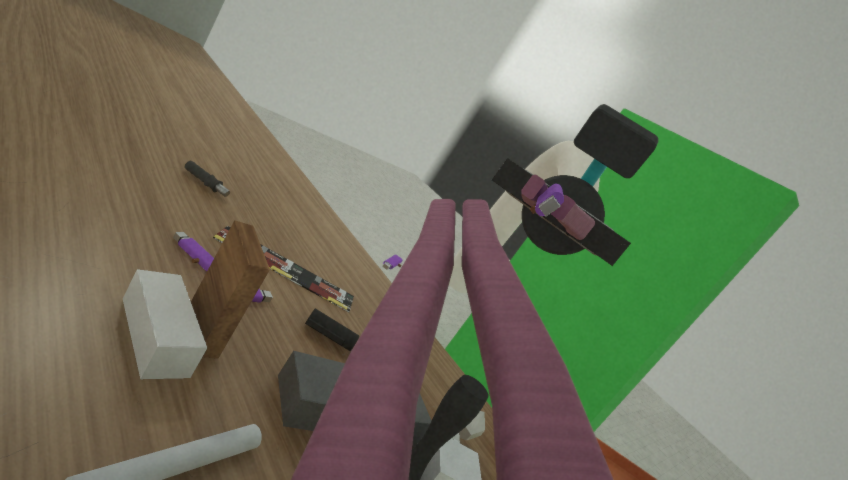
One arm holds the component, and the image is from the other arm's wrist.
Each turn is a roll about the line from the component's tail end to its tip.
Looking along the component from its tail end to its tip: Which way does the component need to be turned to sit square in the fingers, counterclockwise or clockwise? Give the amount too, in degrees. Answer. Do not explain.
clockwise, 18.3 deg
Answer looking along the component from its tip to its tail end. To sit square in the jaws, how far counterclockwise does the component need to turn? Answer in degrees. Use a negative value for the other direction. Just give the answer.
18.3
